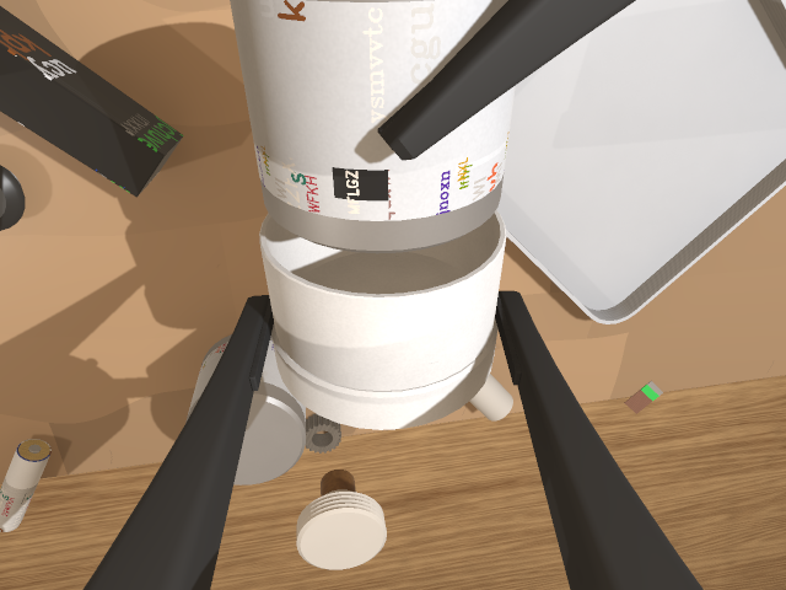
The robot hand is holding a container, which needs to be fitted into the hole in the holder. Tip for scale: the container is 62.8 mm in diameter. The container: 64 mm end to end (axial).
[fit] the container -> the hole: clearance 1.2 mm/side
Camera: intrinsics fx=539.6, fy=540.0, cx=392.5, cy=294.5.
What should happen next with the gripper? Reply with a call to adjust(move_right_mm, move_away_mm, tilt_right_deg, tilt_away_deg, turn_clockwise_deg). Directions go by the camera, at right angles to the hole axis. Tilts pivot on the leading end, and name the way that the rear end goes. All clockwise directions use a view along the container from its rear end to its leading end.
adjust(0.0, 0.0, 0, 0, 0)
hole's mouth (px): [383, 223]
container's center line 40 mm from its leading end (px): [379, 32]
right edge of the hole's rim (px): [498, 221]
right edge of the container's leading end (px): [490, 192]
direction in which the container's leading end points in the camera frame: [0.00, 0.79, 0.61]
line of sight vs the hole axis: 60 degrees
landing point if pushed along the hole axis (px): [383, 223]
